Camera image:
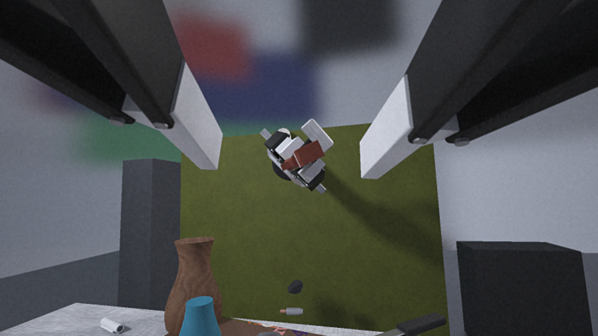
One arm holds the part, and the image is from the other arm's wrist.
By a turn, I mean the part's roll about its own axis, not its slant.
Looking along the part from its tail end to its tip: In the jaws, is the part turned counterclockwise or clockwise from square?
counterclockwise
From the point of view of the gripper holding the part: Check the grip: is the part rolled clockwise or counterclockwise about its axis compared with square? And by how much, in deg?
19.8 degrees counterclockwise
